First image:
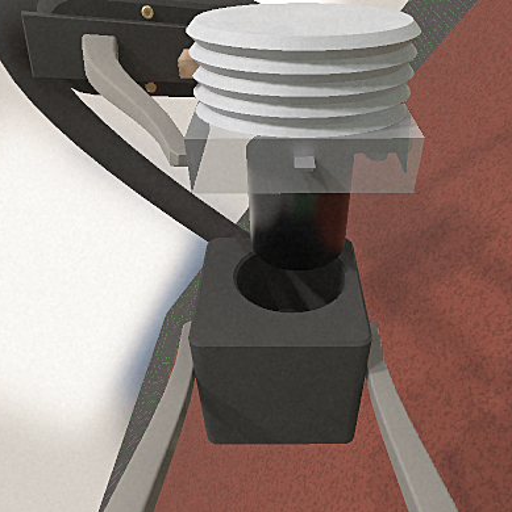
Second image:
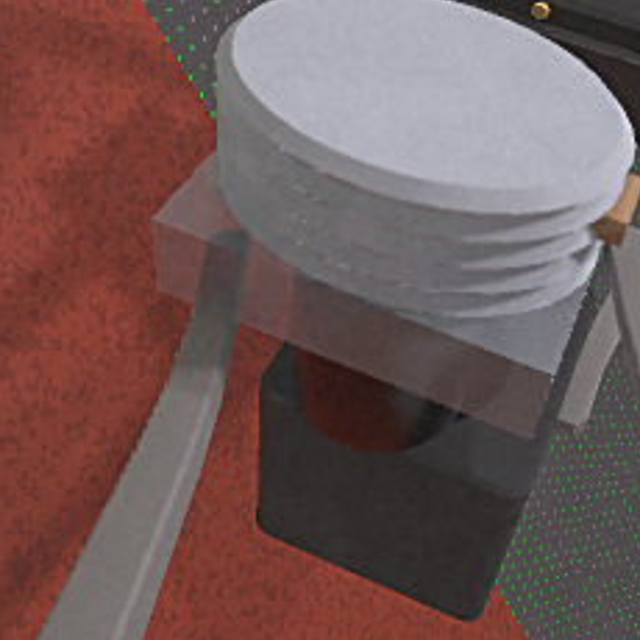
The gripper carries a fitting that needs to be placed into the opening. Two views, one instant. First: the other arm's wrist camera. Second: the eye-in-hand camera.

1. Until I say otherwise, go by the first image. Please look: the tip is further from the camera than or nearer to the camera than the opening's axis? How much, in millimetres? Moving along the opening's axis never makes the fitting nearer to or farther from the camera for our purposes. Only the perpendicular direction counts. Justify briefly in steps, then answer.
The first image: tip at [297, 244], opening at [290, 274]
The second image: tip at [376, 379], opening at [414, 343]
Let g be the gap along the axis, d the offset away from the first image's camera, and s the offset to the right in the first image
s ≈ 2.0 mm
In the first image it looks 10.3 mm out along the axis: 0.8 g + 0.6 d - 0.01 s = 10.3
In the second image it looks -7.6 mm out along the axis: 0.63 g - 0.75 d + 0.2 s = -7.6
Solving: g = 3.0 mm, d = 13.2 mm
=> Further, 13.2 mm

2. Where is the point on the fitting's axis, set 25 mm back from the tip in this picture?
[299, 175]

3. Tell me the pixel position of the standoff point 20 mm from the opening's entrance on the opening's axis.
[291, 220]

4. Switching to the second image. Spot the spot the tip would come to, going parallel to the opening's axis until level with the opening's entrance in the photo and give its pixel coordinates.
[375, 389]

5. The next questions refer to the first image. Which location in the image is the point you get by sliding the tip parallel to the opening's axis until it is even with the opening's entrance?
[297, 251]

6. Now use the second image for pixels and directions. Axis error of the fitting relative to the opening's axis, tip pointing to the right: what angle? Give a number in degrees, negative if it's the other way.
0
